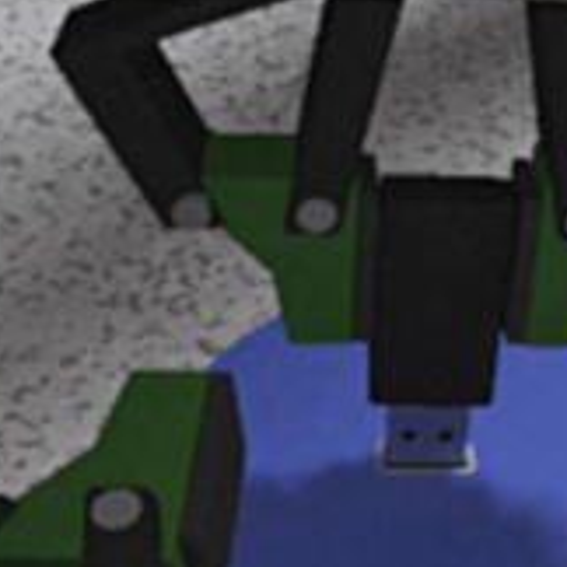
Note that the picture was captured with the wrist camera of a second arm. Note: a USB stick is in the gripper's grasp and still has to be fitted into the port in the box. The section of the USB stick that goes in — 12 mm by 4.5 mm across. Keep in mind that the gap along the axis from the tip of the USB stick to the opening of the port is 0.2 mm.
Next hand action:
It's lined up and straight, so push it straight in.
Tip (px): (423, 455)
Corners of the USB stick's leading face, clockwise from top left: (382, 445), (463, 445), (465, 465), (383, 465)
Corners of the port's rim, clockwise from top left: (380, 444), (466, 445), (469, 468), (381, 468)
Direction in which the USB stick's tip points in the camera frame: [-0.09, 0.76, 0.65]
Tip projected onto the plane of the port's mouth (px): (423, 456)
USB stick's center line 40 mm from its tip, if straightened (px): (443, 220)
